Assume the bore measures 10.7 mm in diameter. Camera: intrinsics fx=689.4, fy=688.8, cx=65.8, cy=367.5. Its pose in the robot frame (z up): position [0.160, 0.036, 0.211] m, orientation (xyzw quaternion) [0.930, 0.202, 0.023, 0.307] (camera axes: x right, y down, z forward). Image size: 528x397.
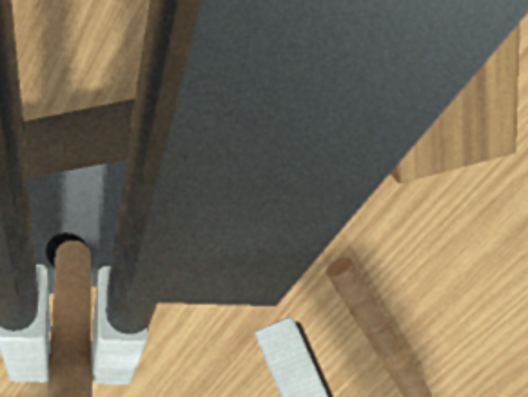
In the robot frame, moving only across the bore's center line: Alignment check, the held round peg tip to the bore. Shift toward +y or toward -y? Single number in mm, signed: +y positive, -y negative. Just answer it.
0.0

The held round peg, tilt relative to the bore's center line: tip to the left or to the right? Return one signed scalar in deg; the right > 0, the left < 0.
-4

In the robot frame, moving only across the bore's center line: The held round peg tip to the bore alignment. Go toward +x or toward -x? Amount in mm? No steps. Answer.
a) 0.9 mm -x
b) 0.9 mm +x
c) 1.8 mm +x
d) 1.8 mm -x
d

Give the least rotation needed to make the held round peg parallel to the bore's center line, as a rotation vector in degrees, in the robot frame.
[-2, -5, 0]

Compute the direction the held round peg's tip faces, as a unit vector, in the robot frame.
[-0.08, 0.04, -1.00]

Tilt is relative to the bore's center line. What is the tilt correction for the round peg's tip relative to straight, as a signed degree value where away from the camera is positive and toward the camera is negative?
+3°

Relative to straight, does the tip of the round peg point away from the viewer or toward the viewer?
toward

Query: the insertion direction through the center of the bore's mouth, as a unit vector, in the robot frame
[0.00, 0.00, -1.00]

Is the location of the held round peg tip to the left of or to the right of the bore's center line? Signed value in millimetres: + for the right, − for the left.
1.7
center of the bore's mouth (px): [66, 252]
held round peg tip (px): [73, 256]
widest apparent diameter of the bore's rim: 43 px
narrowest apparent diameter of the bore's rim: 39 px
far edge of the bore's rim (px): [63, 271]
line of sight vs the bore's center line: 26°
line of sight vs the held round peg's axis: 30°
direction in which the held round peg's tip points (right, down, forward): [0.02, -0.64, 0.77]
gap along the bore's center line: 0.5 mm
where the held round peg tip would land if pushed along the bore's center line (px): [73, 255]
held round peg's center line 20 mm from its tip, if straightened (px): [66, 296]
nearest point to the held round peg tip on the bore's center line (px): [66, 253]
